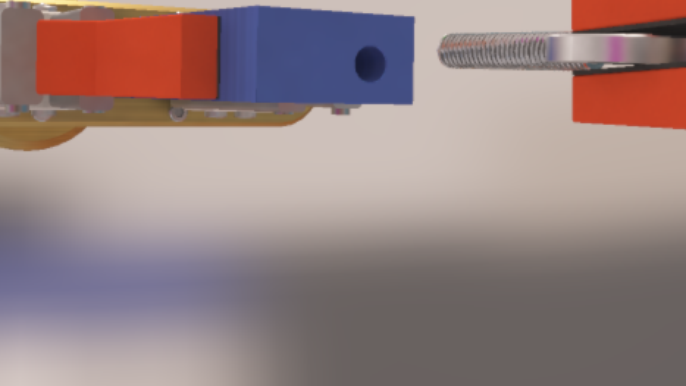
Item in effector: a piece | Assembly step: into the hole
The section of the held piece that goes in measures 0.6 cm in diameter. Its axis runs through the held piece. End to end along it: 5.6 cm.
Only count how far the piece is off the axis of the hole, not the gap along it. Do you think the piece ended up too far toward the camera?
No
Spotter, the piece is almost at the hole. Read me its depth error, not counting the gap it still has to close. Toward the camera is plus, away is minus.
-3 mm
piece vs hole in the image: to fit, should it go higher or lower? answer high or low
low
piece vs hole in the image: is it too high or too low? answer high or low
high
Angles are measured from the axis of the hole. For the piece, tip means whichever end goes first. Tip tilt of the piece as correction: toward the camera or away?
As correction, the tip should be tilted 2° away from the camera.
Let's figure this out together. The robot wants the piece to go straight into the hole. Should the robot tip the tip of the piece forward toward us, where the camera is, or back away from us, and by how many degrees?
Back away from us, 2 degrees.
